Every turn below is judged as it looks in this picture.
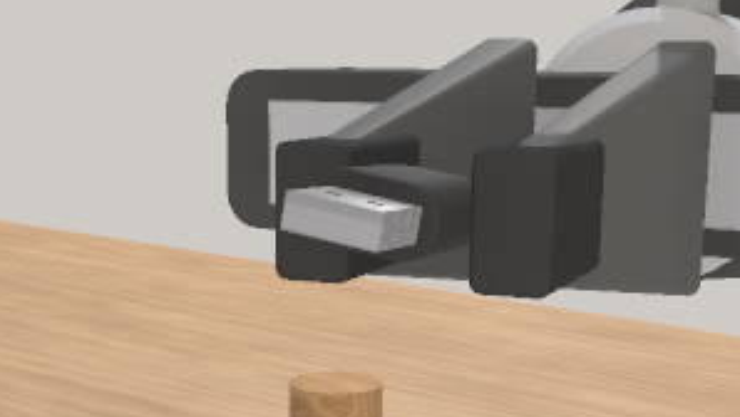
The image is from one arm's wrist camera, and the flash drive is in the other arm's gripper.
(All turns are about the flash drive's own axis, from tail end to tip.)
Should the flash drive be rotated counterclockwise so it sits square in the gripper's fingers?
yes
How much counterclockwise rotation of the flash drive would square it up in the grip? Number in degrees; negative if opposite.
9.1
